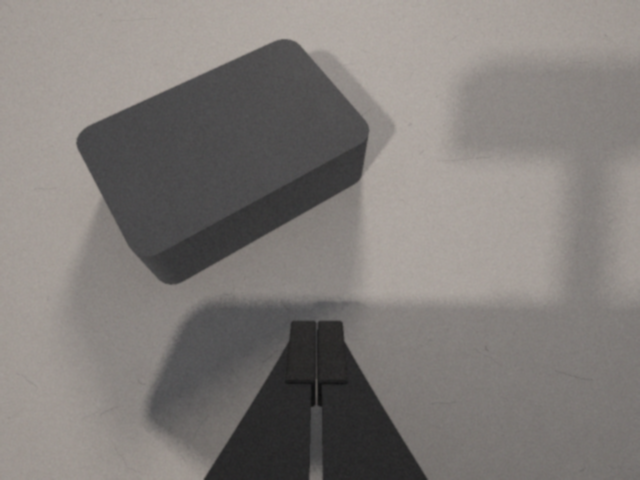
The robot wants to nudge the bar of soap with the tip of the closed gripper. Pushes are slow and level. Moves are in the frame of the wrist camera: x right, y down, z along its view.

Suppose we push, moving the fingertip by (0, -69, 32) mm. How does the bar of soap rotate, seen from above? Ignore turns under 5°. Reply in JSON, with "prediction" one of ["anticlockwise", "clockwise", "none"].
{"prediction": "anticlockwise"}

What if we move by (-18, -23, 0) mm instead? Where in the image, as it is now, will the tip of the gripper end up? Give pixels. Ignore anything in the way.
(256, 256)
